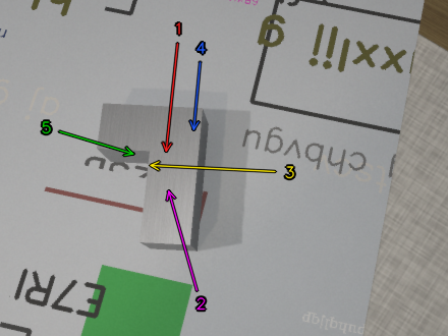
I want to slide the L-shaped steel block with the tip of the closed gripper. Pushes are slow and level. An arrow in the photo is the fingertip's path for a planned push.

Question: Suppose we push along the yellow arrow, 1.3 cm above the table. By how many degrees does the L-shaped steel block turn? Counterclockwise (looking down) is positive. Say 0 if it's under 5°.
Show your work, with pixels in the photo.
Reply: The push goes from [275, 171] to [150, 165].
In the photo, it goes mostly left.
The center of mass is at [164, 166].
The push's line passes through the center of mass.
Pushing left, through the center of mass, slides it with almost no turn.
Answer: 0
